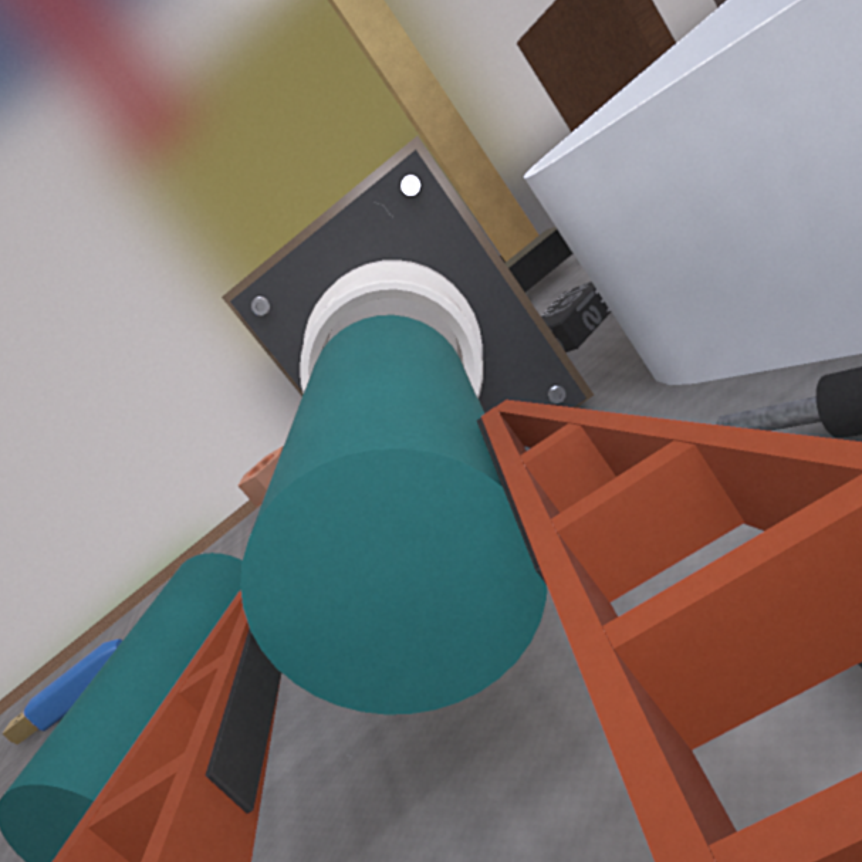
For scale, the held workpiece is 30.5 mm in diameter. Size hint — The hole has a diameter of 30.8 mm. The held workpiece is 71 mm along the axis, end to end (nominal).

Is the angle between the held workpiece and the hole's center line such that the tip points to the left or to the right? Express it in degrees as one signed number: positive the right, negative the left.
-1
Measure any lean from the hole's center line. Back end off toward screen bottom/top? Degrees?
Toward screen bottom, 2°
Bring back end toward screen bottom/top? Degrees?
Toward screen top, 2°
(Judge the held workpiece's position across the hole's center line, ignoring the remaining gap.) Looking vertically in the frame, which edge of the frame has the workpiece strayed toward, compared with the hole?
The bottom edge
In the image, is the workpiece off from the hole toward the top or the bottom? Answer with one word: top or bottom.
bottom
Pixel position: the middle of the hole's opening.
[391, 374]
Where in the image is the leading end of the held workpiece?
[388, 394]
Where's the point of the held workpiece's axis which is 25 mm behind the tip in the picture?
[389, 437]
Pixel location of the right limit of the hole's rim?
[464, 374]
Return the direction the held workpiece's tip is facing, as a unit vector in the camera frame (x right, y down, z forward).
[0.01, -0.36, 0.93]
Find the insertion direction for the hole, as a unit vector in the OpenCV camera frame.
[0.03, -0.33, 0.94]
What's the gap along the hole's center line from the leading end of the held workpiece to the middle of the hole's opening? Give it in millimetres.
Hard to tell from nearly end-on: about 2 to 18 mm. A side view would settle it.
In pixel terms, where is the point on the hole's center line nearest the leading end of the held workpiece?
[390, 388]
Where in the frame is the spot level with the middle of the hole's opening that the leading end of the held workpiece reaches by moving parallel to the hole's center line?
[389, 379]
